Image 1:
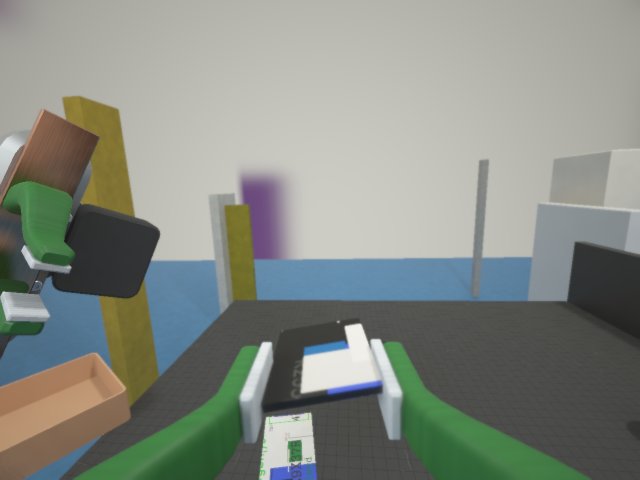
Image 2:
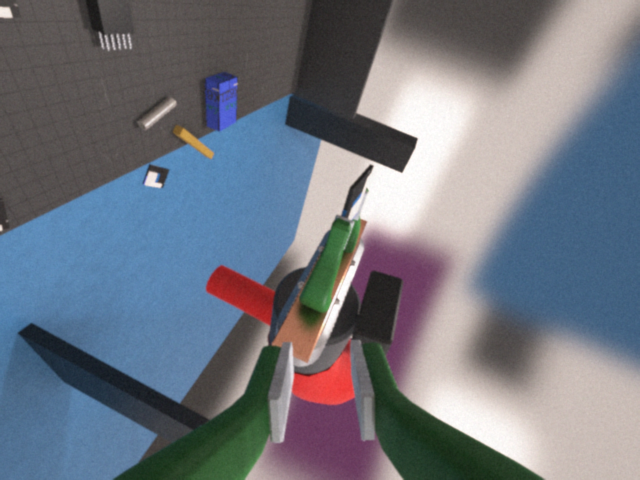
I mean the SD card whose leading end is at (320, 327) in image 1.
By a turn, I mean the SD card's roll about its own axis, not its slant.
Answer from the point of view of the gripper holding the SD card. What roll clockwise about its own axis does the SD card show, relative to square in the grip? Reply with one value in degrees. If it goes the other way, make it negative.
-8
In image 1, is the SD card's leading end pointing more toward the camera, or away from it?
away
